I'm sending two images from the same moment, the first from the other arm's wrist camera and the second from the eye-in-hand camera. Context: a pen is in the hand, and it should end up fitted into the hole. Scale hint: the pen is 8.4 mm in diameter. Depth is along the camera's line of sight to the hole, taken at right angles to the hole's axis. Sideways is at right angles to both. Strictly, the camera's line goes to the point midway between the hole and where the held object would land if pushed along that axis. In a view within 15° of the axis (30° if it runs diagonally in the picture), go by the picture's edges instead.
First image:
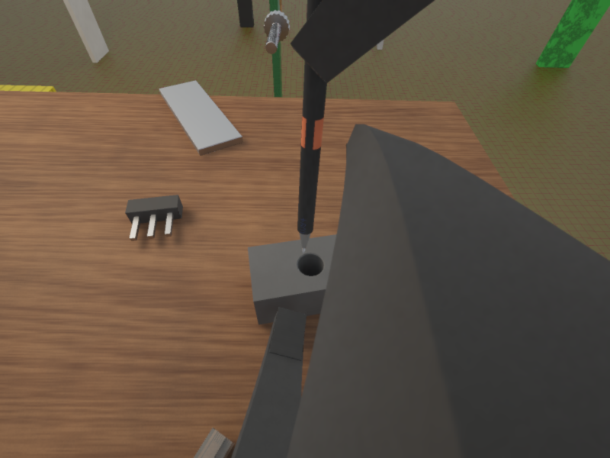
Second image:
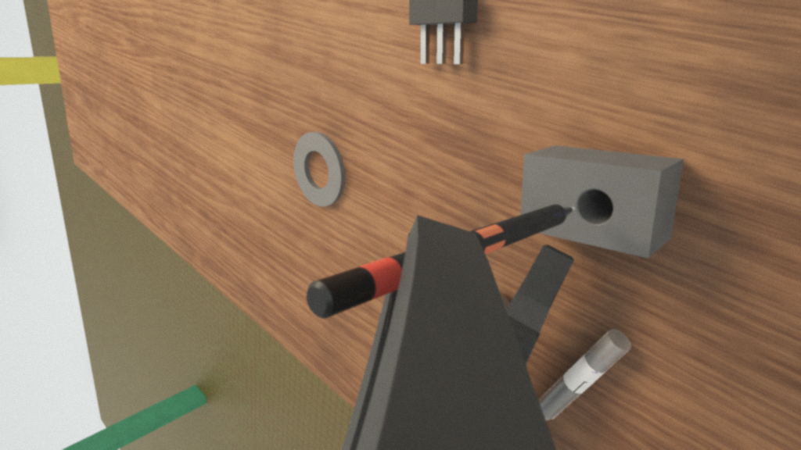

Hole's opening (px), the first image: (310,264)
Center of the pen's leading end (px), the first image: (303,252)
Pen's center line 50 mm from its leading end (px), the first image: (308,178)
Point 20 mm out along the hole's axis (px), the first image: (312,243)
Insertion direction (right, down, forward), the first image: [-0.03, 0.64, 0.77]
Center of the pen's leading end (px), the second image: (574,208)
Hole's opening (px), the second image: (594,207)
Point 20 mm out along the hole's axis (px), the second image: (574,218)
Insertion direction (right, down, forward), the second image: [0.67, -0.25, 0.70]
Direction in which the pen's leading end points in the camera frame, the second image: [0.64, -0.17, 0.75]
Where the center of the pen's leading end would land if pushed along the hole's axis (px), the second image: (585,202)
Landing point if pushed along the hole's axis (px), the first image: (303,263)
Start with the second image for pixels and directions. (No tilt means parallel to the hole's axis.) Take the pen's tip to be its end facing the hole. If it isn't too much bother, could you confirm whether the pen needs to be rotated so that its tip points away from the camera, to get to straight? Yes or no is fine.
No
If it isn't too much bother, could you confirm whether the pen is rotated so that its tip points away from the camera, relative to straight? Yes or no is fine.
Yes
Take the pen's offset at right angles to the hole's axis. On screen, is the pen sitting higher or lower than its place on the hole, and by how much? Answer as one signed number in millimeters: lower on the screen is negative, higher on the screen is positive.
+3.7 mm
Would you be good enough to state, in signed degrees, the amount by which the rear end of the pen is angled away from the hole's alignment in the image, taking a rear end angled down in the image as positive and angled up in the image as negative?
-3°
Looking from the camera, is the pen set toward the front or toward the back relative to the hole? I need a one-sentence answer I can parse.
It is set toward the back.
